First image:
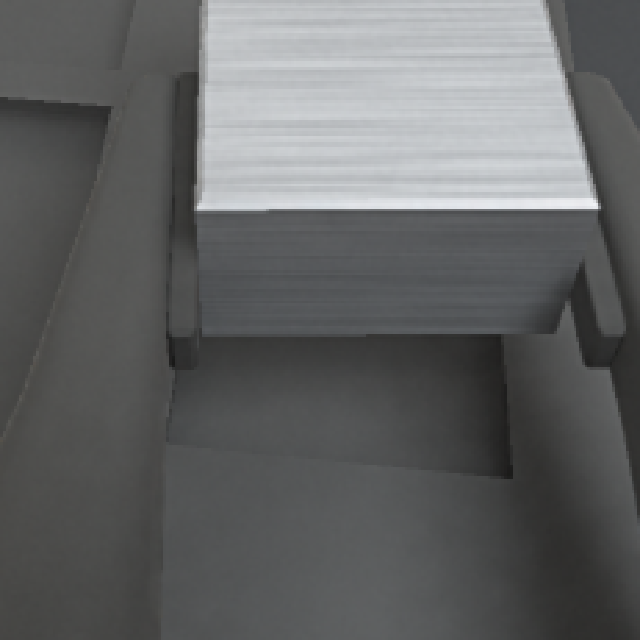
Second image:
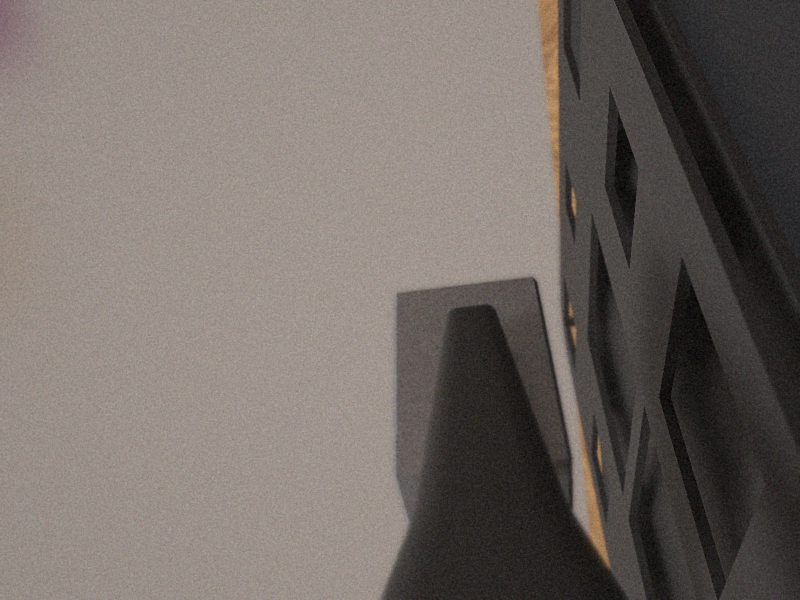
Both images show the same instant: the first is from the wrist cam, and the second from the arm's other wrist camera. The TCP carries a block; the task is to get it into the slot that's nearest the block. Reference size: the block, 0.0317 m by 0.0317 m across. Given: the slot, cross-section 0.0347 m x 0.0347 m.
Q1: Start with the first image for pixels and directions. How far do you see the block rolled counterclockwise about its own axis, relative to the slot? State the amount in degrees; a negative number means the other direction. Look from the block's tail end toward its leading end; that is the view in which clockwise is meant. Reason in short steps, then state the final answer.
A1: Across its leading end, its midline runs from [211, 188] to [516, 187]
Matched to the slot, that would run from [212, 175] to [518, 200]
So it's rolled about 6° counterclockwise
Answer: 6
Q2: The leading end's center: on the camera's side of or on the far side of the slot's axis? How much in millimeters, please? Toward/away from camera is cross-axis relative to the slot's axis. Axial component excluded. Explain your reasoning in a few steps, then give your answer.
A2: The first image: leading end at [364, 188], slot at [342, 301]
The second image: leading end at [556, 432], slot at [700, 431]
Let g be the gap along the axis, d the offset away from the first image's camera, and s the offset to the right in the first image
s ≈ 0.9 mm
In the first image it looks 11.0 mm out along the axis: 0.49 g + 0.87 d - 0.01 s = 11.0
In the second image it looks 19.0 mm out along the axis: 0.97 g + 0.1 d - 0.21 s = 19.0
Solving: g = 19.6 mm, d = 1.6 mm
Answer: 1.6 mm to the far side
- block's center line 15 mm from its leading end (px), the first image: [375, 92]
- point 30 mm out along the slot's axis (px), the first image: [360, 135]
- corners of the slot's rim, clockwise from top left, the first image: [206, 159], [492, 182], [512, 478], [164, 444]
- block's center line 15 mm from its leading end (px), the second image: [451, 442]
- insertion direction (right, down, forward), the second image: [0.99, -0.12, -0.11]
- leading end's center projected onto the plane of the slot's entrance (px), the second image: [698, 418]
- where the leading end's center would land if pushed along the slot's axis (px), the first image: [352, 290]
